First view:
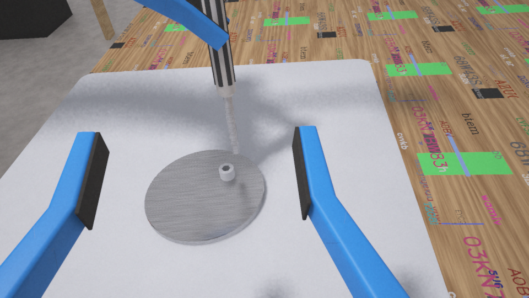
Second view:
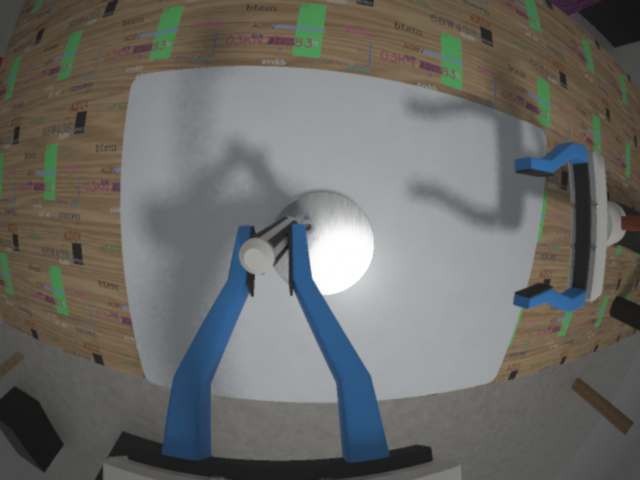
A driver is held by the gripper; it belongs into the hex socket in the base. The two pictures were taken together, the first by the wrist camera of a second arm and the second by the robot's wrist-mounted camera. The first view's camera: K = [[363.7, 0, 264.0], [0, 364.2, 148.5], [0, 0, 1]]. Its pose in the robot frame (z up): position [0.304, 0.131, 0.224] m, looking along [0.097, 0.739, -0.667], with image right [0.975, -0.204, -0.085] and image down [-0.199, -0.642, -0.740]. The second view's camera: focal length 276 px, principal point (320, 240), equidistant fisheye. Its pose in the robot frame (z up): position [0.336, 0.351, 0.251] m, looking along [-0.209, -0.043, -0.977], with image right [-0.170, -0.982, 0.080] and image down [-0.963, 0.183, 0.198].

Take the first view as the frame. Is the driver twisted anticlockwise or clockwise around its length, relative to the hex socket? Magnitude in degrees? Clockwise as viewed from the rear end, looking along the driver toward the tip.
Hard to tell from this view: somewhere between 26 degrees clockwise and 5 degrees anticlockwise. I'd look again from closer, or from another side.
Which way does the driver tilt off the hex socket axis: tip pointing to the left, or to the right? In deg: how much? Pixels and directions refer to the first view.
Left, 1 degree
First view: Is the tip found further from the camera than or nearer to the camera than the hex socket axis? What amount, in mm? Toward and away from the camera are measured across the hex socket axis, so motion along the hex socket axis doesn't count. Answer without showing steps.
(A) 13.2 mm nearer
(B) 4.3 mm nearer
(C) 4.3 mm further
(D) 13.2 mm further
C
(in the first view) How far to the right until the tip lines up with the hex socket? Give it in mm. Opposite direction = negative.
-10.6
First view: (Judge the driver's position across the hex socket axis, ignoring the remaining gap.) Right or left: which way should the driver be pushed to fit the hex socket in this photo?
It should be pushed to the left.
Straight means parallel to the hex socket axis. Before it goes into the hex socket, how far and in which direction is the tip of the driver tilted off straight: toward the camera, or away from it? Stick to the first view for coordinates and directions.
8° toward the camera
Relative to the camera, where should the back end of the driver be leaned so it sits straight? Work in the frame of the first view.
Toward the camera
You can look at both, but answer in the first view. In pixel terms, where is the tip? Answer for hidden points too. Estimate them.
(236, 152)
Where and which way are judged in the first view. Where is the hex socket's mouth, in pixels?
(226, 168)
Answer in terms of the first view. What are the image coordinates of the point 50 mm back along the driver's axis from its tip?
(227, 96)
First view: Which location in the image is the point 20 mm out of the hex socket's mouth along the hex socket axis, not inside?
(222, 150)
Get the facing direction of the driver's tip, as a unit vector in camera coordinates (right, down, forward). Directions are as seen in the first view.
[0.09, 0.83, 0.55]
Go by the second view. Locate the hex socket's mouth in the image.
(307, 227)
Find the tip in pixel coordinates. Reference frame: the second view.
(300, 217)
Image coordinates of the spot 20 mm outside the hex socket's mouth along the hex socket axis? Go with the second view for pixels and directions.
(308, 231)
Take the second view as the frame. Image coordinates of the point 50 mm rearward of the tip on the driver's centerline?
(290, 226)
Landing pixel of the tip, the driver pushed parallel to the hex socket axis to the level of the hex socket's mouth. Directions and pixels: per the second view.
(300, 216)
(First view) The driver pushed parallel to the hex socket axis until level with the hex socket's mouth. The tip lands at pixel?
(237, 162)
